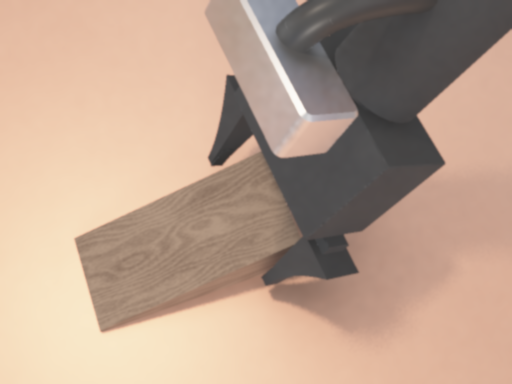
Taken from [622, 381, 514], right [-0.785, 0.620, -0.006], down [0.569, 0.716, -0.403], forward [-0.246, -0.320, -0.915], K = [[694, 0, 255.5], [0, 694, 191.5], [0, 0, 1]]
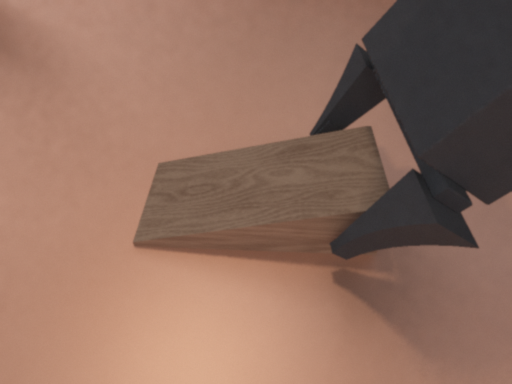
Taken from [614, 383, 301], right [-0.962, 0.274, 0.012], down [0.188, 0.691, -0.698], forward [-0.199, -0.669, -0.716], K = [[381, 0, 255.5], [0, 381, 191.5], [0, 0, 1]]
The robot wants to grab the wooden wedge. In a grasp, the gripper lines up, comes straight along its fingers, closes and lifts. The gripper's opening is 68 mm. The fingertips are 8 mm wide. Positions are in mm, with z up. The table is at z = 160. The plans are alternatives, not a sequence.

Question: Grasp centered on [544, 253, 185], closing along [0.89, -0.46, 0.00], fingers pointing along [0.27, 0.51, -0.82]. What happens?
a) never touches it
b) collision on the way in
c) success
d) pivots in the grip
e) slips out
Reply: e

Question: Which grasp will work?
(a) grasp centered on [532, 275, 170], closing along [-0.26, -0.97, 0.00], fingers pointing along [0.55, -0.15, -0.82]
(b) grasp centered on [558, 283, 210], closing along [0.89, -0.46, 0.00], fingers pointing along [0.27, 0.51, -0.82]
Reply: (a)

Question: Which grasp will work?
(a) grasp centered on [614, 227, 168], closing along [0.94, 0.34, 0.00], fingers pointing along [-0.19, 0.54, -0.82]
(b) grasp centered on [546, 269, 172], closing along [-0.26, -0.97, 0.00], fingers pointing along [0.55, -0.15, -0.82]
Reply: (b)

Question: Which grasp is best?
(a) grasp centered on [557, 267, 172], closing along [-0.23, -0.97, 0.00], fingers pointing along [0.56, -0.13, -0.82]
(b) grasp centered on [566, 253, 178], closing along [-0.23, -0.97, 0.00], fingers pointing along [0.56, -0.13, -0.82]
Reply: (a)

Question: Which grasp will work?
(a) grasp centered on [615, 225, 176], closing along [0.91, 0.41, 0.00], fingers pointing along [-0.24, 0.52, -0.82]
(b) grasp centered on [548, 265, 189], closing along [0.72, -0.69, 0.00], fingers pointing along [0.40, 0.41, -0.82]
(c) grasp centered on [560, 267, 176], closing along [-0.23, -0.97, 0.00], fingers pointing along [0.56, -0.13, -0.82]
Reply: (c)

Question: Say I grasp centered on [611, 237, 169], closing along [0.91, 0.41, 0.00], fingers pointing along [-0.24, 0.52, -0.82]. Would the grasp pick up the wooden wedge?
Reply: No

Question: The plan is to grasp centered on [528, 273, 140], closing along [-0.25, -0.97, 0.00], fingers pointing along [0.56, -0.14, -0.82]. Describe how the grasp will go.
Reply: A finger hits the table on the way in.
